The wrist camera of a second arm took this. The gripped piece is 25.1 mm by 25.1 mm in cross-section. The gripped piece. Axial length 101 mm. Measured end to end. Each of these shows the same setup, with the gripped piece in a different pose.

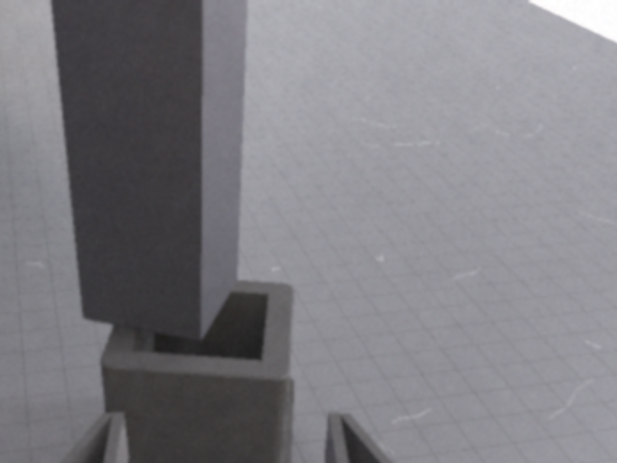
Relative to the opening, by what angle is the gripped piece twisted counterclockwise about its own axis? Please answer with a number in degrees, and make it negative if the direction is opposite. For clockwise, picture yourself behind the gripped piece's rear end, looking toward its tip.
-12
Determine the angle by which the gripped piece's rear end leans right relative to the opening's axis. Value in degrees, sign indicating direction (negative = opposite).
0
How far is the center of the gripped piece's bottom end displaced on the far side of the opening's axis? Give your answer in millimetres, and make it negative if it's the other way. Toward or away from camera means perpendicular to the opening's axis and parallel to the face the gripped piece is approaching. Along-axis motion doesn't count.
5.1
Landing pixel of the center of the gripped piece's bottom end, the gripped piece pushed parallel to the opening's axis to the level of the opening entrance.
[163, 308]

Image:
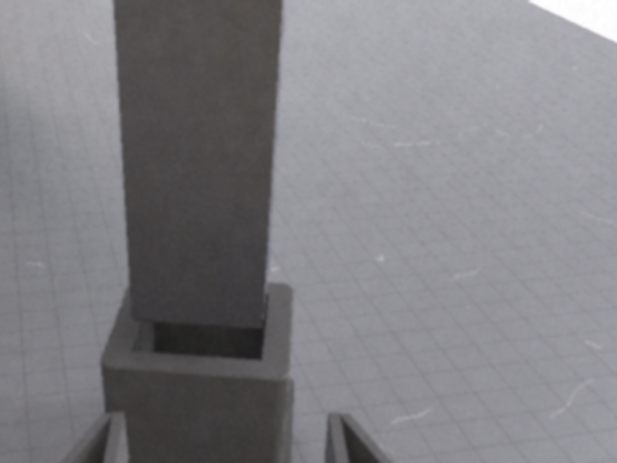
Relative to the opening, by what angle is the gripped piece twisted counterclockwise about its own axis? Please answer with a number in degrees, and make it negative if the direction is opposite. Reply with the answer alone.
0
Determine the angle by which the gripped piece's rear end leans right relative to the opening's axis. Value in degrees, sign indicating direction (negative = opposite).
0
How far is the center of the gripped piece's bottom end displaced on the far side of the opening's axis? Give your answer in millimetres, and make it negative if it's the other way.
0.0
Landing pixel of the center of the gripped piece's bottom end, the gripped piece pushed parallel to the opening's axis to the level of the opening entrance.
[203, 321]

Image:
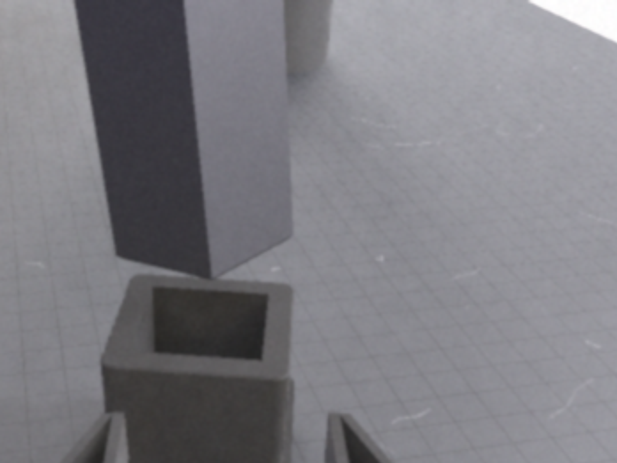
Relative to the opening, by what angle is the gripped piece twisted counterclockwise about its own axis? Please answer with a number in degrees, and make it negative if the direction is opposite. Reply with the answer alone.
-34
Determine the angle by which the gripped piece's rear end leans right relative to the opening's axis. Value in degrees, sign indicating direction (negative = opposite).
-6
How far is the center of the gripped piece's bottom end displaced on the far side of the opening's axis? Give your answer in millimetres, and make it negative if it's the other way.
3.4
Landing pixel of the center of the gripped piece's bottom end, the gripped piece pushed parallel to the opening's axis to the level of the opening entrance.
[204, 312]

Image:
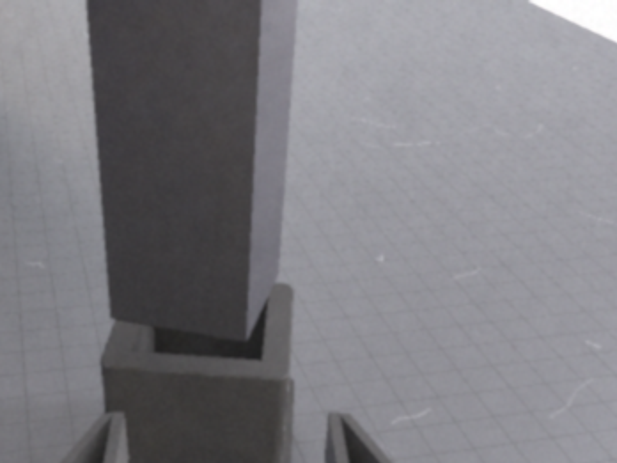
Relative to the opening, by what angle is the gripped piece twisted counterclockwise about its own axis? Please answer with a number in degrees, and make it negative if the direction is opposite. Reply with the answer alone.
-10
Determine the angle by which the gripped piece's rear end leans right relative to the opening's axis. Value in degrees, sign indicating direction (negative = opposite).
0
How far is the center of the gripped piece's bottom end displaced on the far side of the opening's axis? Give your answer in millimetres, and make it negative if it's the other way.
-10.9
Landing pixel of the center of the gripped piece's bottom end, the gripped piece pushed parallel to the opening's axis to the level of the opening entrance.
[198, 350]

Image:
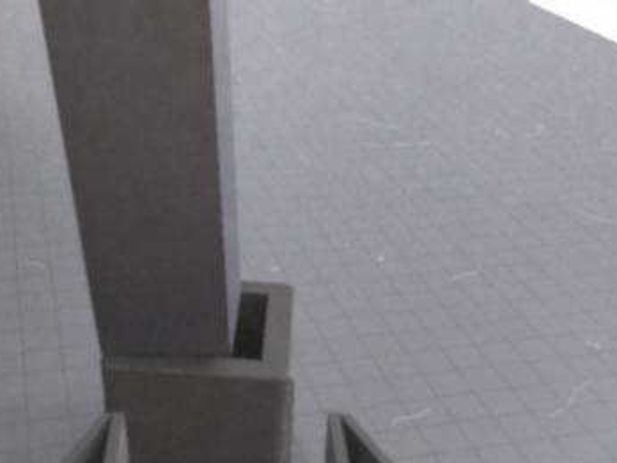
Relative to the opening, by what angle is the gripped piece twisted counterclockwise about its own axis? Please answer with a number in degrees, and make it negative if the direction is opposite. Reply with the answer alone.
0
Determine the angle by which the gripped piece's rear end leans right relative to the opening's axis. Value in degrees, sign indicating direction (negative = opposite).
-4
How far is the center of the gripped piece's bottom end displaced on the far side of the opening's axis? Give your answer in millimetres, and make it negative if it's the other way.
-2.7
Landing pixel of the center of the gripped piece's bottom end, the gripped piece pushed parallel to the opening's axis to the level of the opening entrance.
[174, 328]
